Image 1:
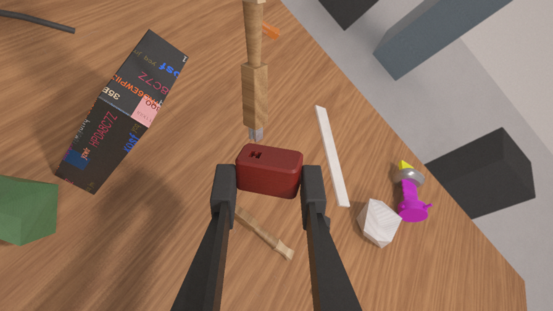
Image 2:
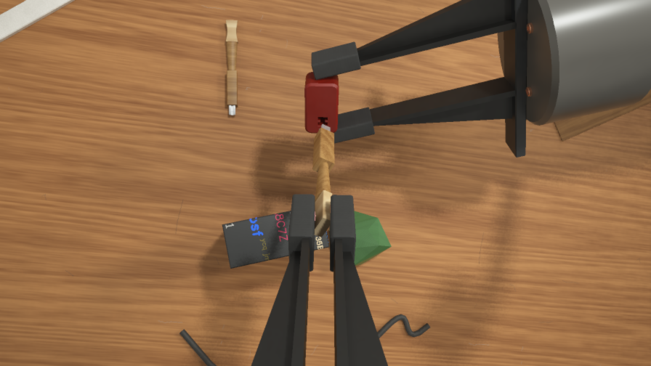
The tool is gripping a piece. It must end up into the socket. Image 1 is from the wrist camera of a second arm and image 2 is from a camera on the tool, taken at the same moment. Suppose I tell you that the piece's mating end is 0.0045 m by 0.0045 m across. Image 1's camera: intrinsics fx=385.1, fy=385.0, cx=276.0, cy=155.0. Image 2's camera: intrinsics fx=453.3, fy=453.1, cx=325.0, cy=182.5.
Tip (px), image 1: (255, 138)
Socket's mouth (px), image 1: (255, 154)
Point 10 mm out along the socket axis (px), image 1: (255, 135)
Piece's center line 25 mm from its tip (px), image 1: (254, 86)
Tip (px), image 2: (324, 128)
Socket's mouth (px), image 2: (322, 121)
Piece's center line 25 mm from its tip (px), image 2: (323, 155)
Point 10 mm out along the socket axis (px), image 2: (322, 130)
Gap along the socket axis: 9.2 mm
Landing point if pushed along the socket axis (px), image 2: (324, 120)
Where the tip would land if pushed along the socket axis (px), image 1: (255, 155)
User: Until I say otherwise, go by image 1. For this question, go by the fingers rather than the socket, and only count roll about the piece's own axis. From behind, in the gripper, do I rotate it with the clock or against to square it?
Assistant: against
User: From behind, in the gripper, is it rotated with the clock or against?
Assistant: with
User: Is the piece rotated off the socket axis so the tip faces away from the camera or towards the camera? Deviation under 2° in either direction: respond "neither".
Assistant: neither
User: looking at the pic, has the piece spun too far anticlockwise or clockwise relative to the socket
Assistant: clockwise
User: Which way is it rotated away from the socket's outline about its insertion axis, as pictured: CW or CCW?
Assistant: CW
